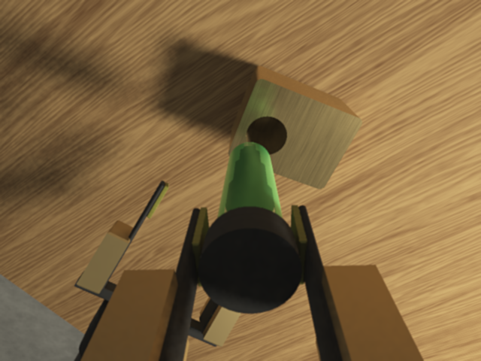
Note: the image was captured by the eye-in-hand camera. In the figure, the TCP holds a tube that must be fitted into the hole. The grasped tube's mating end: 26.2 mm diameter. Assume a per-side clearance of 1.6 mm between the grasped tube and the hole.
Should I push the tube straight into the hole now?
No. Swing the tube's rear end 7.6 deg away from the camera, pivoting on its tip. Move the tube 12 mm right and 3 mm toward the camera. Then slide it straight in.
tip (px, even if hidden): (249, 162)
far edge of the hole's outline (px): (267, 155)
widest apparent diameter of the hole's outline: 41 px
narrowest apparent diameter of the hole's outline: 38 px
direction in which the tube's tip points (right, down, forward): [0.01, -0.35, 0.93]
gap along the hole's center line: 33 mm
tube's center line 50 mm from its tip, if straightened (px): (249, 207)
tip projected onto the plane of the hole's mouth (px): (249, 142)
